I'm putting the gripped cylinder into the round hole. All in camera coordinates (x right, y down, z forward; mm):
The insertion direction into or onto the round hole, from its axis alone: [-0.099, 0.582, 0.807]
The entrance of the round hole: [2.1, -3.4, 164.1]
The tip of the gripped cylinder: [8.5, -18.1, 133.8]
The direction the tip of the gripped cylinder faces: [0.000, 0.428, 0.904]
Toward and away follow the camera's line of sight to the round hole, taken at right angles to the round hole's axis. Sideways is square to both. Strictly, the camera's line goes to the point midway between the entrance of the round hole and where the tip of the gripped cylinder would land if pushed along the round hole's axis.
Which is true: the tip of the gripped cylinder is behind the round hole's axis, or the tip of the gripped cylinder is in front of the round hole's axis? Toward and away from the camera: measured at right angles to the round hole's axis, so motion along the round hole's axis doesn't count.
in front
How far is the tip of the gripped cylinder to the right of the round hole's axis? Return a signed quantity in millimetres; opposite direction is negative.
4.1
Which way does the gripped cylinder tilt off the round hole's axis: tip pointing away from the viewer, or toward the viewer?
away
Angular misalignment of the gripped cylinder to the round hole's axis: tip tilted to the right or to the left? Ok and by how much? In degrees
4 degrees right
